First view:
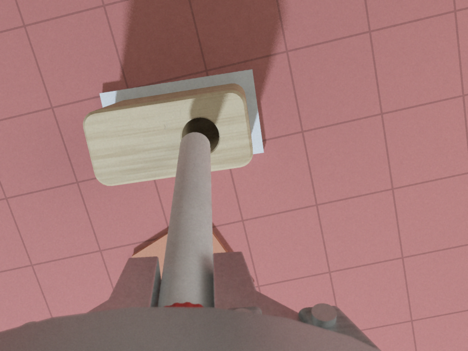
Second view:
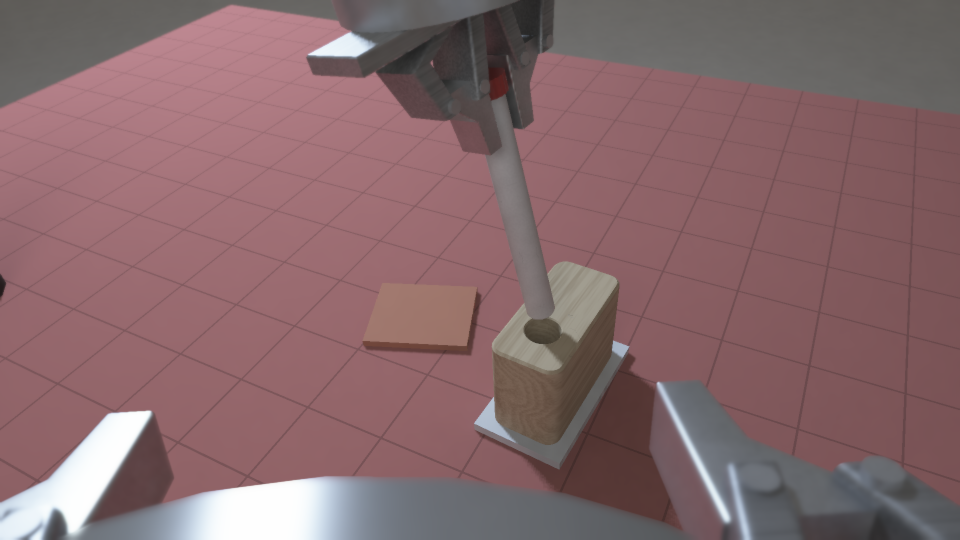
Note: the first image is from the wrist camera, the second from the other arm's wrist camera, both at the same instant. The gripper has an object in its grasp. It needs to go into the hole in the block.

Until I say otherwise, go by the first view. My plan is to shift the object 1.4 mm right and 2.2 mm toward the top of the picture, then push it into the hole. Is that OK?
No. Swing the object's rear end 4 deg left and 11 deg toward the top of the picture, pivoting on its tip. Then make that move, and guide it straight in.
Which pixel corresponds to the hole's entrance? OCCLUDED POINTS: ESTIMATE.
[200, 136]
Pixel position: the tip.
[195, 145]
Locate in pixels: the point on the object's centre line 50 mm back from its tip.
[191, 207]
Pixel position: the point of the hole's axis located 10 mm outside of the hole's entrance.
[198, 140]
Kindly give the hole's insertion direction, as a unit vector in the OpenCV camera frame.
[0.02, -0.26, 0.97]
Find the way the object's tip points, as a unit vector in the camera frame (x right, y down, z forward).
[-0.06, -0.44, 0.89]
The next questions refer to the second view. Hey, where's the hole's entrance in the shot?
[543, 330]
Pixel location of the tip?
[541, 311]
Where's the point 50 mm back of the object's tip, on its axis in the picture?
[517, 214]
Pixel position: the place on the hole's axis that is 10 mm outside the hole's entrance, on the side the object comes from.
[543, 313]
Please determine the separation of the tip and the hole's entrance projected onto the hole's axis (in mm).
9.1 mm
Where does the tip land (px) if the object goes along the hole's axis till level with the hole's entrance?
[540, 326]
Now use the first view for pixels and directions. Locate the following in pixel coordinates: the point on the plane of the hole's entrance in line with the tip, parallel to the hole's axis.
[197, 141]
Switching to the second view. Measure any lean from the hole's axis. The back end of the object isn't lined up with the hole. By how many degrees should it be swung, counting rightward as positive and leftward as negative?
+12°
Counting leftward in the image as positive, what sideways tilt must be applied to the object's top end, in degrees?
-12°
